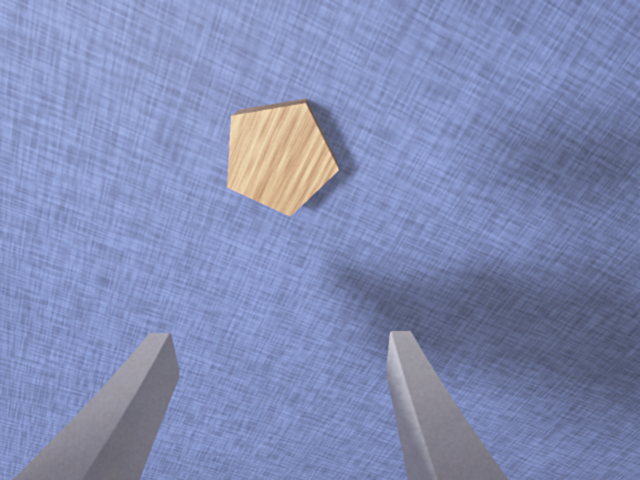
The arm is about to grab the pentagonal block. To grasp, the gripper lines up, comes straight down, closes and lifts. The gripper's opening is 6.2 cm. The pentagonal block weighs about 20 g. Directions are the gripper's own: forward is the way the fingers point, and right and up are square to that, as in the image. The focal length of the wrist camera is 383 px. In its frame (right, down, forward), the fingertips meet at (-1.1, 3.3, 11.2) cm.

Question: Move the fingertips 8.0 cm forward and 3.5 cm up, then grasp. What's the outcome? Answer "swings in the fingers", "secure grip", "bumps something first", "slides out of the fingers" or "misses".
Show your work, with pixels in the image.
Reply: Open fingertips: (222, 164) and (363, 163)
Their height above the table: 1.7 cm
Way in: clear.
The fingers overlap it by 0.3 cm from their tips.
Width at the pads: 4.8 cm
Once gripped, the pads press on it head-on.
Weight: about 20 g
Center of mass: (280, 155), 0.2 cm horizontally from the middle of where it's gripped
The pads can hold that.
Answer: secure grip

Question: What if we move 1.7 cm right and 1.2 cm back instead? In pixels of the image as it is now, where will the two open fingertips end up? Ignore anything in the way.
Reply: (225, 385) and (460, 383)

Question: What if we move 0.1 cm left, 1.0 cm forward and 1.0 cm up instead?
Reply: (179, 305) and (382, 304)

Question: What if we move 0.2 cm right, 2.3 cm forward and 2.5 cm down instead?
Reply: (212, 362) and (378, 360)

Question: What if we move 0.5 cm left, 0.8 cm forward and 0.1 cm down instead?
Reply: (168, 337) and (366, 335)
